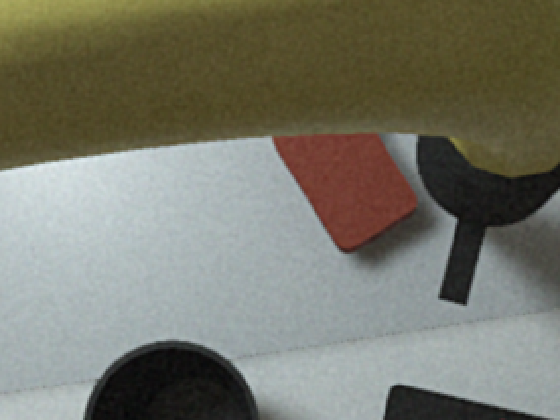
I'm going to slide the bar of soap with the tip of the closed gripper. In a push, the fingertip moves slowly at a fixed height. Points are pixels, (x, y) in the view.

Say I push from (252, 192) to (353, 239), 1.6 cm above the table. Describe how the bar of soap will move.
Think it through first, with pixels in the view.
In the view, it goes mostly right.
The center of mass is at (344, 172).
The push's line passes below the center of mass.
Pushing right, below the center of mass, turns it counterclockwise.
Answer: It slides, and turns counterclockwise by about 15° (seen from above).
